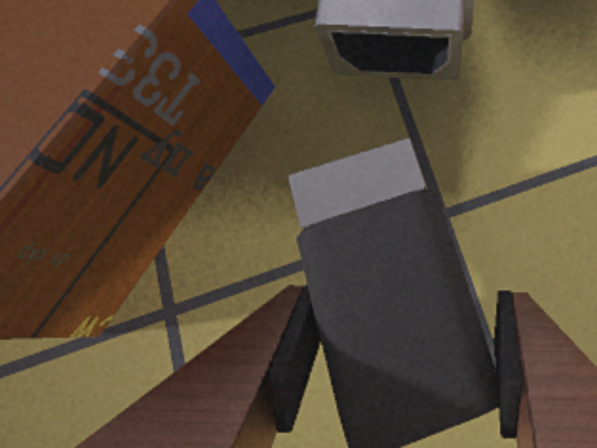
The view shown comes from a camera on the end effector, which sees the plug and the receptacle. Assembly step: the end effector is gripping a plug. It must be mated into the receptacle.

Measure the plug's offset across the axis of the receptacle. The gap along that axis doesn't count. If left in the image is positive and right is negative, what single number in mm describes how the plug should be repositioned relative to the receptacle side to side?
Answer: -4.5 mm
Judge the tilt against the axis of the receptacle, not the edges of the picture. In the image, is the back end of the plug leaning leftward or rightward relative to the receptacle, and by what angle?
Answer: Rightward, 20.4°
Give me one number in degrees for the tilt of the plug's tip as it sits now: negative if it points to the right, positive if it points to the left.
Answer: +20.4°
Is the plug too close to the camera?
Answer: No.
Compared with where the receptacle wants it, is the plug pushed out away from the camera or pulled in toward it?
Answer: Pushed out
